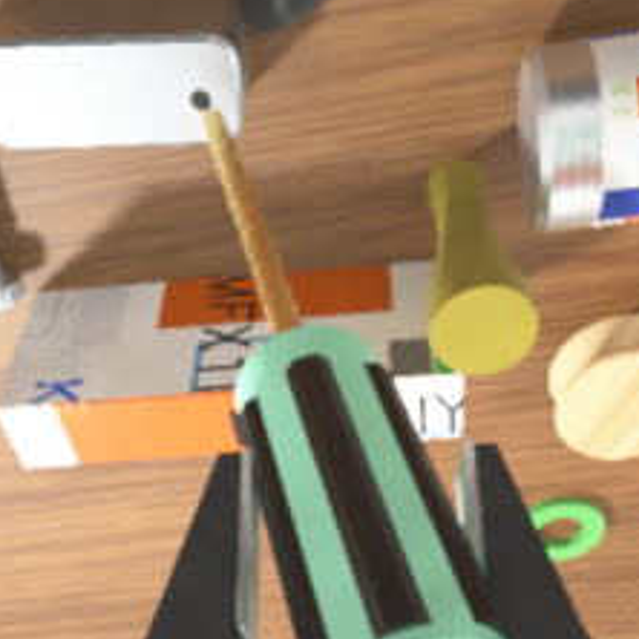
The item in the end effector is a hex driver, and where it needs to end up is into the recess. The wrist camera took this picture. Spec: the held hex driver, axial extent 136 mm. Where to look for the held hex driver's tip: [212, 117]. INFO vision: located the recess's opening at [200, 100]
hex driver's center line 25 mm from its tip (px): [234, 179]
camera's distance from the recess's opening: 19.9 cm
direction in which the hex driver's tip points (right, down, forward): [-0.27, -0.74, 0.62]
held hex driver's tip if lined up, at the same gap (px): [196, 119]
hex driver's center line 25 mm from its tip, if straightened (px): [200, 182]
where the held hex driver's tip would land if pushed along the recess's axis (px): [216, 98]
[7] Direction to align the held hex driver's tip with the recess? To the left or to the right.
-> left
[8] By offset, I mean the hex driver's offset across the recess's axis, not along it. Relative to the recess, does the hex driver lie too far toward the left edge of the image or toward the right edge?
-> It lies too far toward the right edge.
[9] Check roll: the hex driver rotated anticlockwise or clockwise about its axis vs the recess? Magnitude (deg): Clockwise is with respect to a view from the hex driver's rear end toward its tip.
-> Hard to tell from this view: somewhere between 12.0° clockwise and 19.0° anticlockwise. A closer look or another angle would help.
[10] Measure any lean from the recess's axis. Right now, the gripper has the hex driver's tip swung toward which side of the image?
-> Left
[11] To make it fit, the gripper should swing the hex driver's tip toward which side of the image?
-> Right
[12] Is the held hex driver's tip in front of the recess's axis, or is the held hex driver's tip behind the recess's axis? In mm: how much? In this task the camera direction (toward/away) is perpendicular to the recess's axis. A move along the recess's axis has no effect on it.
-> 1 mm in front
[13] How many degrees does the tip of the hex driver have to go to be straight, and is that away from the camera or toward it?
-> 4.6°, toward the camera
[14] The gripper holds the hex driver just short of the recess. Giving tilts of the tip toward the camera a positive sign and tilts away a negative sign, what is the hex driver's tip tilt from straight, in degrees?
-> -4.6°
